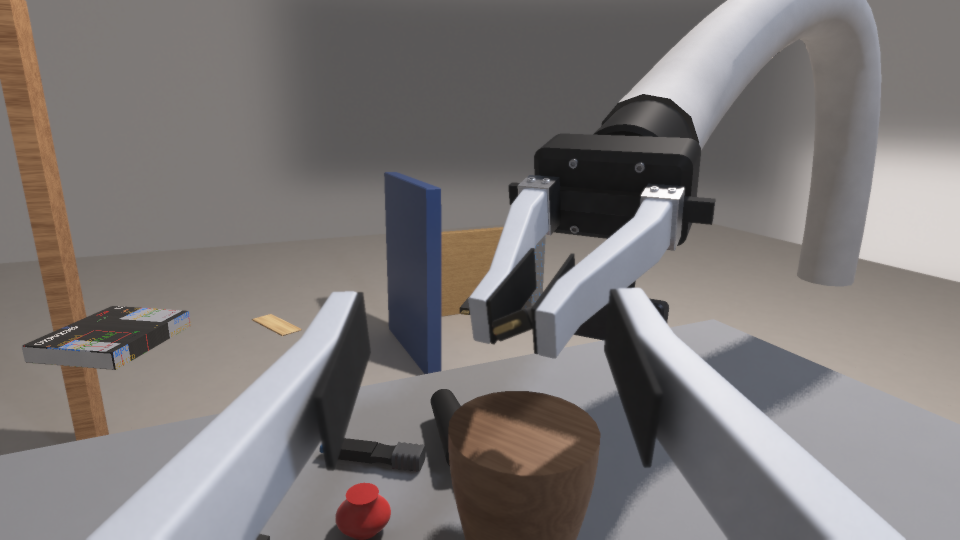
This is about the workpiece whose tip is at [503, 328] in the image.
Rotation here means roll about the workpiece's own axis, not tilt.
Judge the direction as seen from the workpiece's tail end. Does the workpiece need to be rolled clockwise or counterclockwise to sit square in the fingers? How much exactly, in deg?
counterclockwise, 30.5°

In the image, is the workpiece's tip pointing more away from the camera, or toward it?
toward

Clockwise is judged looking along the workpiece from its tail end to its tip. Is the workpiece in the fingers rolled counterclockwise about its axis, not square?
no

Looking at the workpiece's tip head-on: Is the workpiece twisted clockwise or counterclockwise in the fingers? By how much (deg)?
counterclockwise, 30.5°
